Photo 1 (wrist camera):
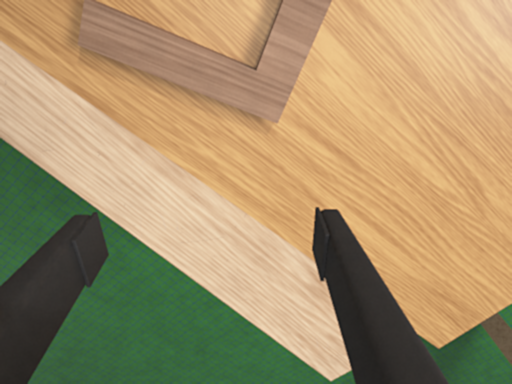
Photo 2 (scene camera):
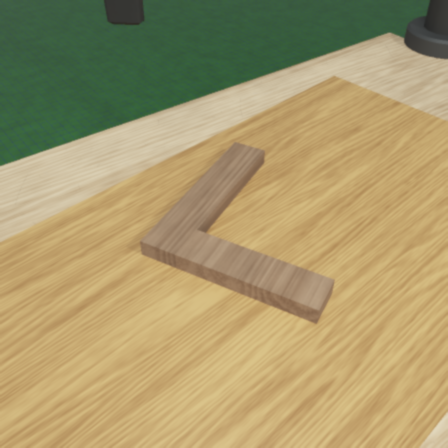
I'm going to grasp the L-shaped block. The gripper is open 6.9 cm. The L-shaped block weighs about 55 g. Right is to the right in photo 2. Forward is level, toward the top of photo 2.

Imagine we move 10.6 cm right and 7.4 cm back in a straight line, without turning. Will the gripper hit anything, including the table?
No
